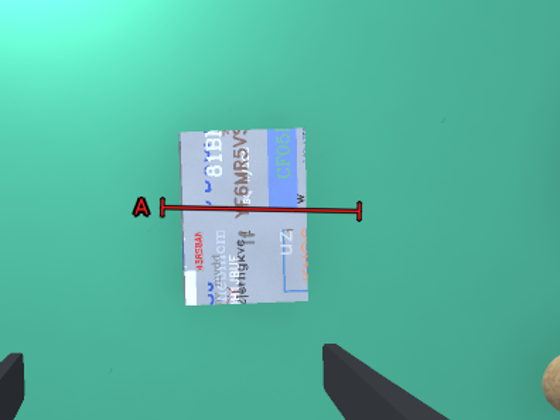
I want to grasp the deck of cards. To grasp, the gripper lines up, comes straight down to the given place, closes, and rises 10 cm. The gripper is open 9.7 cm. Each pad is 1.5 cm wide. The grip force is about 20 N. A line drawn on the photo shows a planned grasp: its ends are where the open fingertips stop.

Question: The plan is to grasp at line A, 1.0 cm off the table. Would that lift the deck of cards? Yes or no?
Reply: Yes
